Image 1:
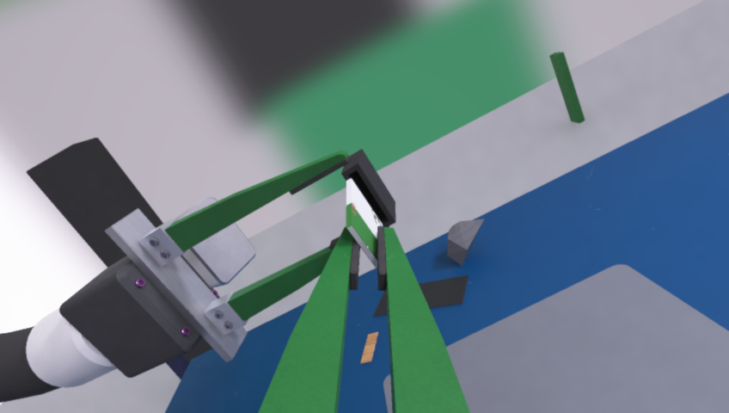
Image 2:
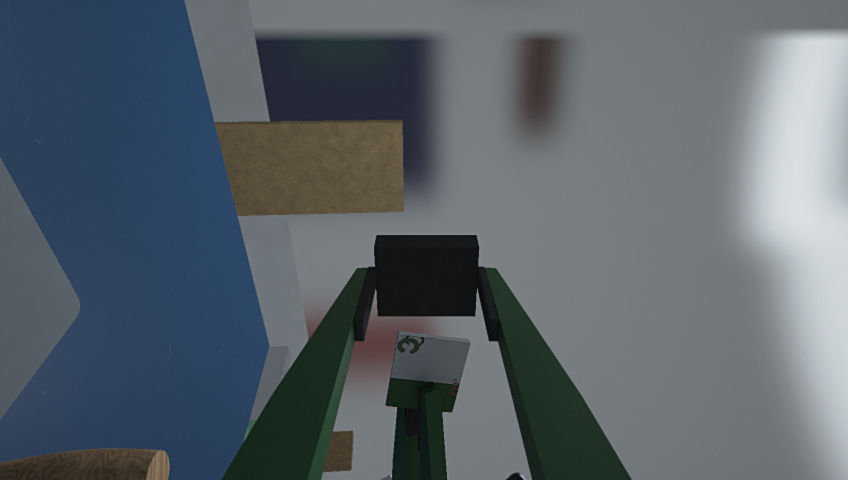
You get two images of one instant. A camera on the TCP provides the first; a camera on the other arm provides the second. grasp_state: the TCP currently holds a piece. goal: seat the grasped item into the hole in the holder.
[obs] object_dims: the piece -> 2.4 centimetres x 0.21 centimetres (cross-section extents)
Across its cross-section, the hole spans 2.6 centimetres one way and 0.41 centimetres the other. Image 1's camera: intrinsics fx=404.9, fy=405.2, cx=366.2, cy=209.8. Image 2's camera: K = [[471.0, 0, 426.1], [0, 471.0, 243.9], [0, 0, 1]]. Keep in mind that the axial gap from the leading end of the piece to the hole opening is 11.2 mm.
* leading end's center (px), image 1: (364, 203)
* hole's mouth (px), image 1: (369, 198)
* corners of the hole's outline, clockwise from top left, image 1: (348, 175), (356, 170), (389, 220), (380, 225)
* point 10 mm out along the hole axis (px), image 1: (367, 207)
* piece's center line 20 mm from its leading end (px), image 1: (367, 232)
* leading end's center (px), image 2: (434, 336)
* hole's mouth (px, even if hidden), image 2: (426, 309)
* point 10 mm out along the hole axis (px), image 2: (426, 334)
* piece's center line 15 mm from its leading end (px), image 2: (426, 371)
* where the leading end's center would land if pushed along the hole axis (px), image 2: (434, 308)
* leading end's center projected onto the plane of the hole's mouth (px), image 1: (366, 193)
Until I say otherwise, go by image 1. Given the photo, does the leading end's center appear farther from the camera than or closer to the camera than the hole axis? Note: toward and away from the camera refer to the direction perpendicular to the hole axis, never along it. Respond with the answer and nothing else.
closer
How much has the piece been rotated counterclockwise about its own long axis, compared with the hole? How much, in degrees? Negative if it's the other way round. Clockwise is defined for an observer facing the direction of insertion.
-2
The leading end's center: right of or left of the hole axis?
left
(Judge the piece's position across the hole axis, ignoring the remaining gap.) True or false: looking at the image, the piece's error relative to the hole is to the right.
False
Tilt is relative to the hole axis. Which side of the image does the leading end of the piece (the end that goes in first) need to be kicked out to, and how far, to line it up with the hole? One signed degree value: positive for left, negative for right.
-6°
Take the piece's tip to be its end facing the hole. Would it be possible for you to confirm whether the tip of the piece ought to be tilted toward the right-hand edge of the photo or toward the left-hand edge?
It ought to be tilted toward the right-hand edge.
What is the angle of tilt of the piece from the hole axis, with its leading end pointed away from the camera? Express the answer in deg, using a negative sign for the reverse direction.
-7
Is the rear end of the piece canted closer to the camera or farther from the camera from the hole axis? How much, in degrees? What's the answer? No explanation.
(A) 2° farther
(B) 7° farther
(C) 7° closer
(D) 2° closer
B
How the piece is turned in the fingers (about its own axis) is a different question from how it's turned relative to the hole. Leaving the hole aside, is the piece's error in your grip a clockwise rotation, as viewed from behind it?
No
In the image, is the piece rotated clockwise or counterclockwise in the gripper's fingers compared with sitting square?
counterclockwise
